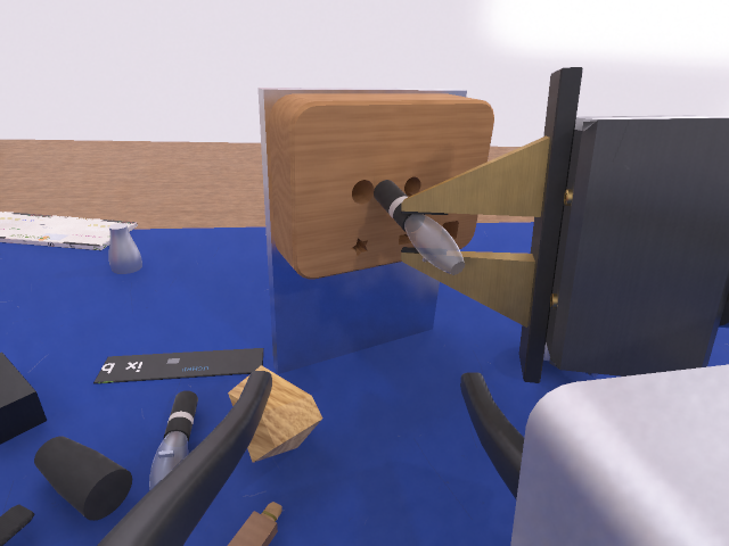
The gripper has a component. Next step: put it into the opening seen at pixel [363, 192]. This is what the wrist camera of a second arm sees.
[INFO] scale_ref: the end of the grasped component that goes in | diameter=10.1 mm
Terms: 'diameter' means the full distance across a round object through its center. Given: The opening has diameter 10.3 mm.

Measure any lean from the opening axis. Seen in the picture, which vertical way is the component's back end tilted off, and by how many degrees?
Down, 12°

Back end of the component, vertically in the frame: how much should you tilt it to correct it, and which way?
12°, up

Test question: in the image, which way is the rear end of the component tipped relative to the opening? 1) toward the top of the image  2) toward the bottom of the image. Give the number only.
2

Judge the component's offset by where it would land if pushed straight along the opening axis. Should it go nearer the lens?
Yes

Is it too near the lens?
No

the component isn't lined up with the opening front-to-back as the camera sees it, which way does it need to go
forward, toward the camera

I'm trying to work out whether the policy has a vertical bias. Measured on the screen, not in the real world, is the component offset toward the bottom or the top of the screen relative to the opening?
Top

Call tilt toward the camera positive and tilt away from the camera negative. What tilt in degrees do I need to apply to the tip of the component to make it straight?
-8°

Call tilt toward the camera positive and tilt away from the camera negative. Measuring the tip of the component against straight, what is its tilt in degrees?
+8°
